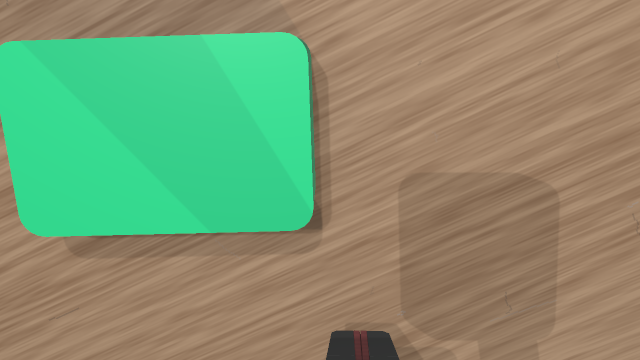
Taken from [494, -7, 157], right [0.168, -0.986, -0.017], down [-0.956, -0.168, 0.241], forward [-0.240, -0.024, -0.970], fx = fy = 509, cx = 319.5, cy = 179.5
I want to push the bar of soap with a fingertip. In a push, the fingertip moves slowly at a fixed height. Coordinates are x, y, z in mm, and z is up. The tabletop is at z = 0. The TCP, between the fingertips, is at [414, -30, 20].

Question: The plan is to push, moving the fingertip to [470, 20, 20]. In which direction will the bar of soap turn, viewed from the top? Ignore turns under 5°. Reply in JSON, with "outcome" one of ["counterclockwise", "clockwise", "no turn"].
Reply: {"outcome": "counterclockwise"}
